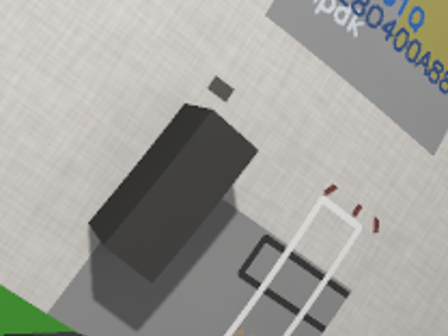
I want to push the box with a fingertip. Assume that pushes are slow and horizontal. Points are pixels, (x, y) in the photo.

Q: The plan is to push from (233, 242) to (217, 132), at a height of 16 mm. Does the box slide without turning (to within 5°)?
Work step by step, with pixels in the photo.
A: In the photo, it goes mostly up.
The center of mass is at (170, 189).
The push's line passes right of the center of mass.
Pushing up, right of the center of mass, turns it counterclockwise.
Answer: No.
